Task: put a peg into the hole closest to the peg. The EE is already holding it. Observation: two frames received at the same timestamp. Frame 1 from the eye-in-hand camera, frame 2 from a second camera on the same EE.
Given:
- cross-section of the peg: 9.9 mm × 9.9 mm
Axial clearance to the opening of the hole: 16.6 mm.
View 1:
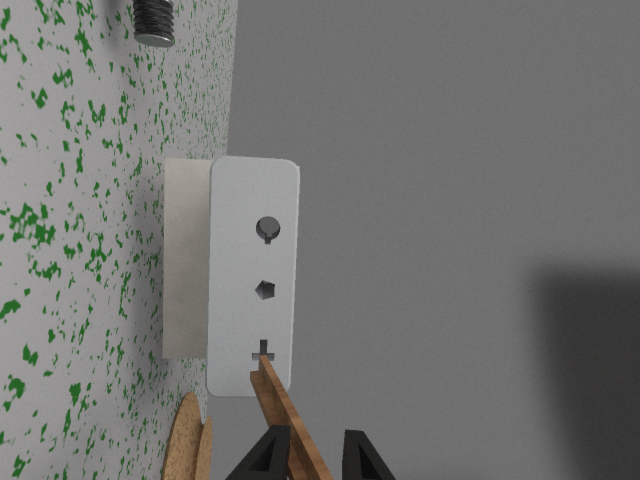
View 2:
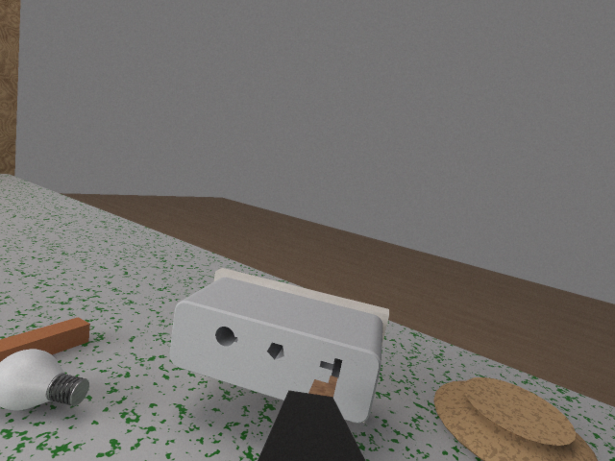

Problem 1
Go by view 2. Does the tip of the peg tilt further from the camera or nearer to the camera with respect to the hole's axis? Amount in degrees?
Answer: further, 15°

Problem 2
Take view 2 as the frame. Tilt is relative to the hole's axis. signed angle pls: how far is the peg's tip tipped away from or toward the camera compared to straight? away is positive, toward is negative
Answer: +15°

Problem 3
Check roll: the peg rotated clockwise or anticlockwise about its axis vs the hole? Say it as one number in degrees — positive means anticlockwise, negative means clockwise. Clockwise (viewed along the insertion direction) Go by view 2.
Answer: 0
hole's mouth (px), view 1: (263, 350)
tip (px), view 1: (261, 366)
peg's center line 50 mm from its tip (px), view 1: (298, 440)
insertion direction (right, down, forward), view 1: [-0.11, -0.10, 0.99]
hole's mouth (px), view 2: (330, 366)
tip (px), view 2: (324, 385)
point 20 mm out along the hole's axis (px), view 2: (322, 389)
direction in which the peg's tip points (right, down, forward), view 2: [0.15, 0.11, 0.98]
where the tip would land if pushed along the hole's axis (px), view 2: (330, 366)
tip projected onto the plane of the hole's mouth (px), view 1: (263, 350)

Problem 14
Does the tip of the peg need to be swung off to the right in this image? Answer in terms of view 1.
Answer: Yes.

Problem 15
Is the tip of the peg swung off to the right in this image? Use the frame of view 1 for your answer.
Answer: No.
